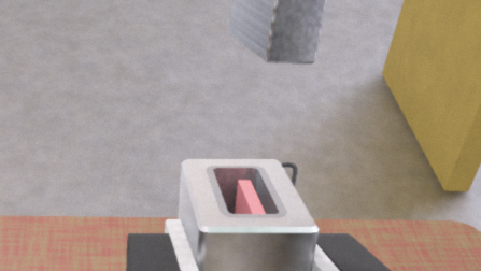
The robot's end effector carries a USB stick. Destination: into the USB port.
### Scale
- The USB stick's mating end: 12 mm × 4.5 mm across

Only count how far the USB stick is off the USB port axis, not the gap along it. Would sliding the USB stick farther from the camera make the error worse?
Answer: No
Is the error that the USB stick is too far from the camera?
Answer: No
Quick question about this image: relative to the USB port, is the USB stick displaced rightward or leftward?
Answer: It's displaced rightward.
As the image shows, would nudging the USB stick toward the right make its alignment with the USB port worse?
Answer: Yes
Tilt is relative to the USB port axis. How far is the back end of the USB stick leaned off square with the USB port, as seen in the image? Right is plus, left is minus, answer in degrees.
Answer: 2°
